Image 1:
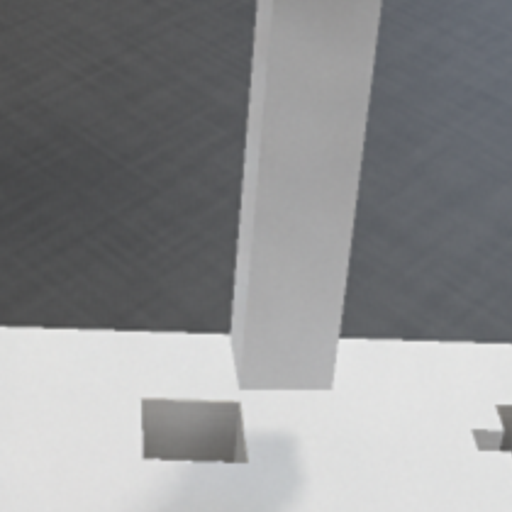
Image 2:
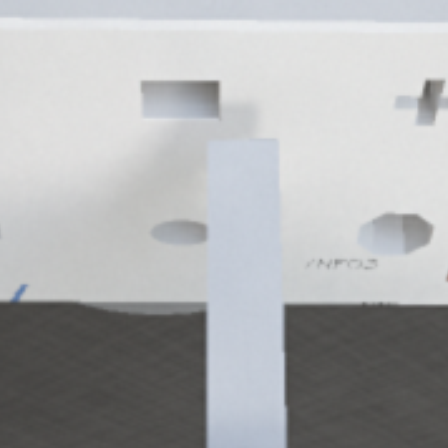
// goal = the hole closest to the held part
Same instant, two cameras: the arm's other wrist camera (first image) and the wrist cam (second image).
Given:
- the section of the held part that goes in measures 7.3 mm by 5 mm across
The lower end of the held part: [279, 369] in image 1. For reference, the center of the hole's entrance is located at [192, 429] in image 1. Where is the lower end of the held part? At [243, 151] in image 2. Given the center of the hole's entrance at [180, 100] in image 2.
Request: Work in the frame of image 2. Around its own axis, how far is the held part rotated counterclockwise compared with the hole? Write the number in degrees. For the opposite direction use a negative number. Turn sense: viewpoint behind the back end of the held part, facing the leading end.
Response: +2.6

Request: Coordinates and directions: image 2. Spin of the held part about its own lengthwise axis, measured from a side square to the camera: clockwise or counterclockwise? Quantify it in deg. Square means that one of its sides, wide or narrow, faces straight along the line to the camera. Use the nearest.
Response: 0.0 degrees
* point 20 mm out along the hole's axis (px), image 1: [205, 235]
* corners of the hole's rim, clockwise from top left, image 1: [141, 398], [239, 401], [247, 462], [143, 458]
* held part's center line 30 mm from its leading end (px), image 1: [312, 48]
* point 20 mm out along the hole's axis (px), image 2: [179, 262]
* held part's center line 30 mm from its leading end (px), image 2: [246, 410]
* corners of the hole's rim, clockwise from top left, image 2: [140, 81], [220, 81], [219, 119], [142, 118]
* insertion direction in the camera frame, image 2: [0.00, -0.93, 0.37]
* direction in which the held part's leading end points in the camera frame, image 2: [0.00, -0.93, 0.37]
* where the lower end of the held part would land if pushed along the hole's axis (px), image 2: [242, 99]
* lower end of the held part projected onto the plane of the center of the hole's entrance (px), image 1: [273, 430]

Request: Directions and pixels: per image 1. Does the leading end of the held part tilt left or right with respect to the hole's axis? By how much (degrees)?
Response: 0.0 degrees

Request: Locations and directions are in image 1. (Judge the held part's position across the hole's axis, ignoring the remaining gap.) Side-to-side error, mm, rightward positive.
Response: 6.5 mm

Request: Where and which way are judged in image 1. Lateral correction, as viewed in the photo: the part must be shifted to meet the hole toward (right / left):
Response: Left
